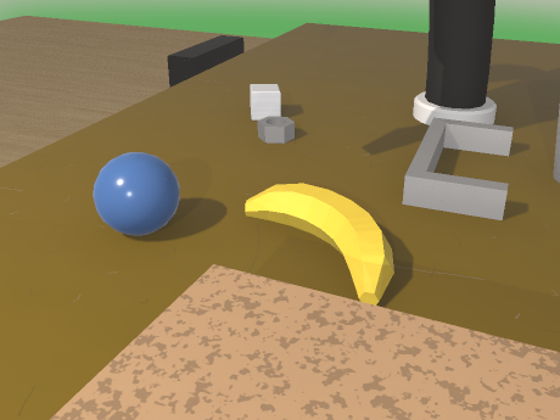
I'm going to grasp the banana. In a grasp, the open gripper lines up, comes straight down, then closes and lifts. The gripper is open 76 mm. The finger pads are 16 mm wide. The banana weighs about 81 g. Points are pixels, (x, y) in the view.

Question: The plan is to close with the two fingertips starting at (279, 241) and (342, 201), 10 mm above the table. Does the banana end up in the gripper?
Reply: Yes
